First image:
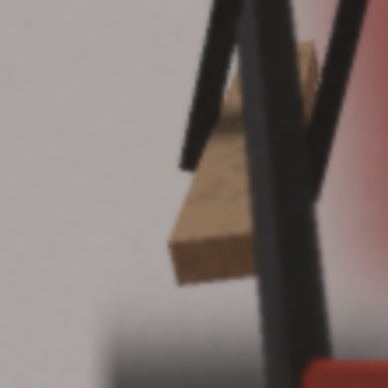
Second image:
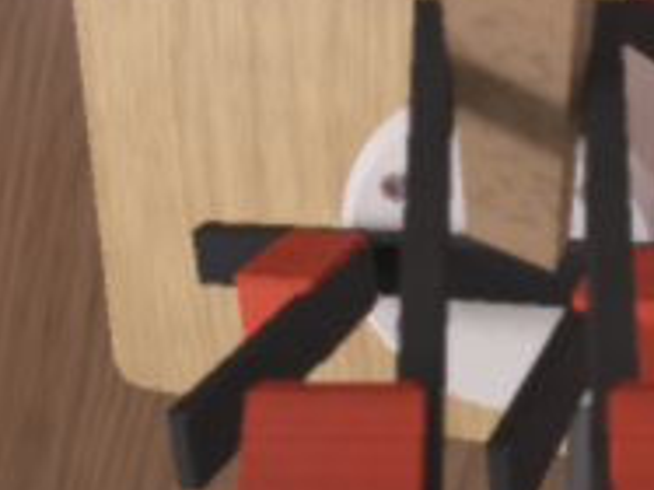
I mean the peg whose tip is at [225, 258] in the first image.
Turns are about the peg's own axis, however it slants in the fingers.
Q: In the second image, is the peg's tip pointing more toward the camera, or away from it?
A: away
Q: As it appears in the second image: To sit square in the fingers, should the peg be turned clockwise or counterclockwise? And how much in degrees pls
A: counterclockwise, 24 degrees
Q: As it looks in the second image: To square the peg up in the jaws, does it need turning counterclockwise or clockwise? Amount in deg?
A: counterclockwise, 24 degrees
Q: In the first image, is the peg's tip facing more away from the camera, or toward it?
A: toward
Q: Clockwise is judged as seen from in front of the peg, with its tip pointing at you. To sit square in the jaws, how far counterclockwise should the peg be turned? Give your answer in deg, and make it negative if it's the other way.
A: -24
